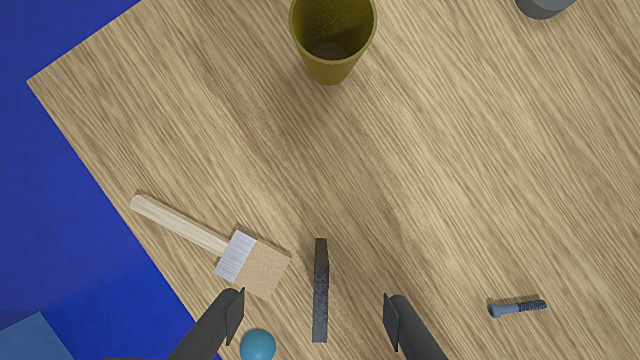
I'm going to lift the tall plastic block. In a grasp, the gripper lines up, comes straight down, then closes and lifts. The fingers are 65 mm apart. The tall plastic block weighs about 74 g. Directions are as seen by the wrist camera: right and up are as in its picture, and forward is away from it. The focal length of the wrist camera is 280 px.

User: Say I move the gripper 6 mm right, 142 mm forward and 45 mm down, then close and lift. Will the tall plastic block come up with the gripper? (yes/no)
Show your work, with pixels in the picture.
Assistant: Open fingertips: [289, 284] and [356, 287]
Their height above the table: 60 mm
Way in: clear.
The fingers overlap it by 39 mm from their tips.
Width at the pads: 13 mm
Once gripped, the pads press on it head-on.
Weight: about 74 g
Center of mass: [320, 281], 0 mm horizontally from the middle of where it's gripped
The pads can hold that.
Answer: yes
